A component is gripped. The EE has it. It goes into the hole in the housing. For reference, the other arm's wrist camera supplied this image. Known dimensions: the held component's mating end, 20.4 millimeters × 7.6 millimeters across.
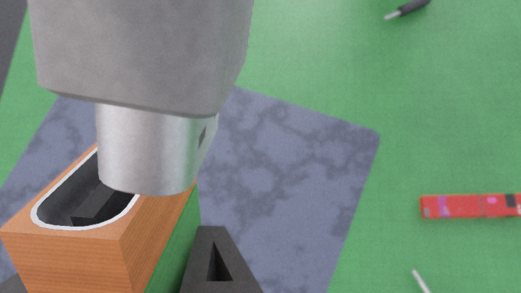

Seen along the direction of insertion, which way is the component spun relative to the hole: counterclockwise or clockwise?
It's spun counterclockwise.

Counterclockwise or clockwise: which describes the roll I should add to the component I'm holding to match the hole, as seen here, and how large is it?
Clockwise, 3.1°.

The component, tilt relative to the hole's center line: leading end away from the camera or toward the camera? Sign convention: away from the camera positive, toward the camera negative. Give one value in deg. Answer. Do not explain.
-1.2

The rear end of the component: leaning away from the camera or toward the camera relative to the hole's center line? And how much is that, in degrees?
1.2° away

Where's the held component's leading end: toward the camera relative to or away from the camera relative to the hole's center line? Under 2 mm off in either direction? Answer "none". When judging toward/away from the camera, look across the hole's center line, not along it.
toward

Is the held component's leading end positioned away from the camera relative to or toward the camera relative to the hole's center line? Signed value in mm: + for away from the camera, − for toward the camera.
-4

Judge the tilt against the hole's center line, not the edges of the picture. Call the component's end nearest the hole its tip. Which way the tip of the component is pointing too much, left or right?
It points too much to the left.

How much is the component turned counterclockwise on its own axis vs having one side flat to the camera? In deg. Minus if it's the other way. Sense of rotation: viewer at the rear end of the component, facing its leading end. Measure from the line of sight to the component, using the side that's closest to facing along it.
-13.4
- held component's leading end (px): (169, 147)
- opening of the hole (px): (116, 168)
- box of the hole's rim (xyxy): [37, 130, 173, 226]
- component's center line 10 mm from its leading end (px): (174, 41)
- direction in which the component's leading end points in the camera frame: [-0.15, 0.87, 0.48]
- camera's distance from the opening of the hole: 4.3 cm
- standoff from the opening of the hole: 4 mm
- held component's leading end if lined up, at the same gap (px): (109, 138)
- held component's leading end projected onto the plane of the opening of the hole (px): (173, 178)
